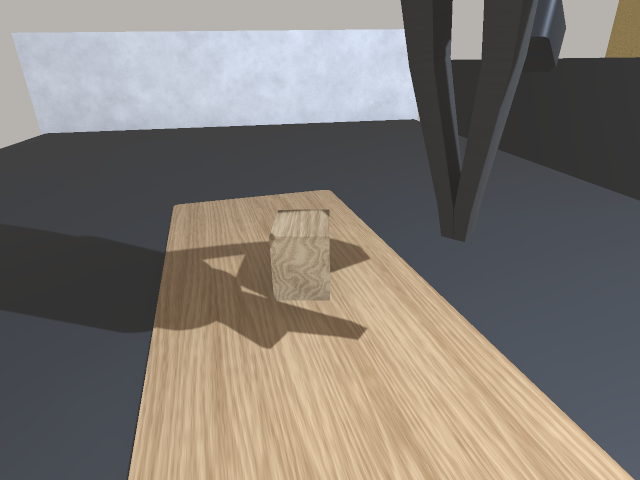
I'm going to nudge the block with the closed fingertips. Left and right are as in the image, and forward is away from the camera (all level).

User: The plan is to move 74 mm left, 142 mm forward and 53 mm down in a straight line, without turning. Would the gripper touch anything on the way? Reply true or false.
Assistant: true
